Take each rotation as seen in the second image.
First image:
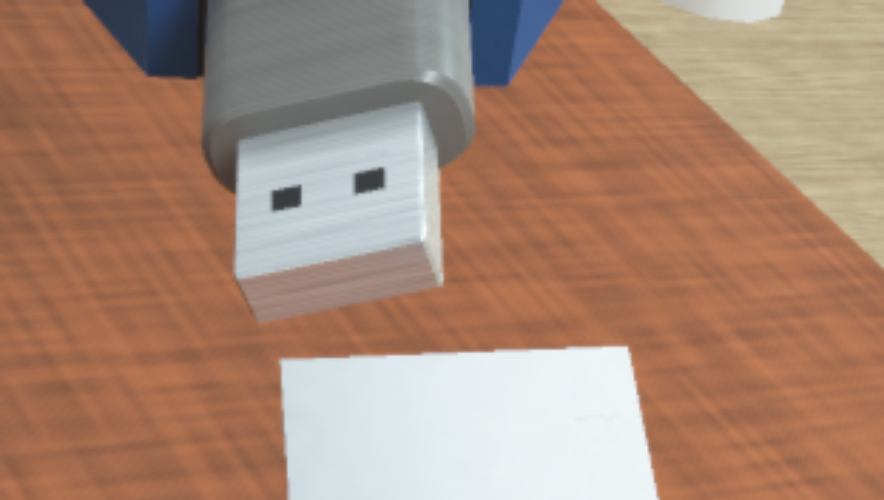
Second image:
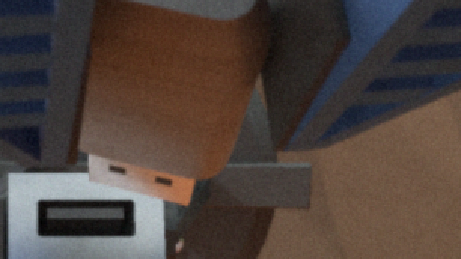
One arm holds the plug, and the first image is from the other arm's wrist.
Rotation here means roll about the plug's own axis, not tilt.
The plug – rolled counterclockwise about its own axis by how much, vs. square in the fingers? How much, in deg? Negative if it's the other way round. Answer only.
-21
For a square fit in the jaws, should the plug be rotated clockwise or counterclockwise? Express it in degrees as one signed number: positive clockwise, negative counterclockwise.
-21
